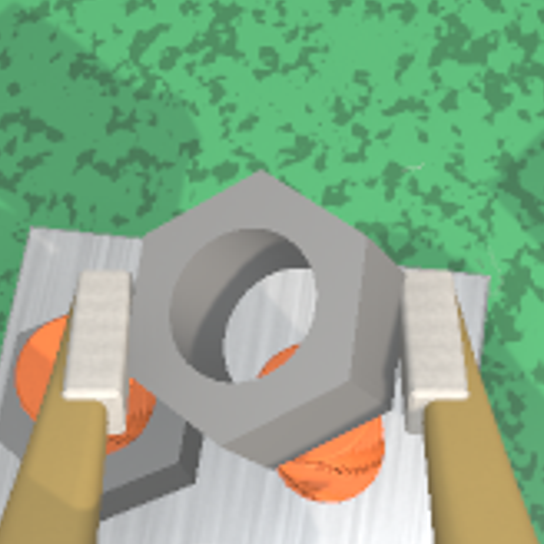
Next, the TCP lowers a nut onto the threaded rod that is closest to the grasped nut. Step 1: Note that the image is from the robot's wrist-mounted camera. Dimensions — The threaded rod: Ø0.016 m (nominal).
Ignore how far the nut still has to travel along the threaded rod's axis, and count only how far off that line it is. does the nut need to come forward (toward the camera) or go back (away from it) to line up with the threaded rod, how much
forward, 2.0 mm
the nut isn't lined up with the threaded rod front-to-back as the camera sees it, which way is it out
back, away from the camera
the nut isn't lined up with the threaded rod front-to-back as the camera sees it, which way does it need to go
forward, toward the camera
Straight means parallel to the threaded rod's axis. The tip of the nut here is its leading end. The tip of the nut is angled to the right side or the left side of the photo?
It is angled to the right side.
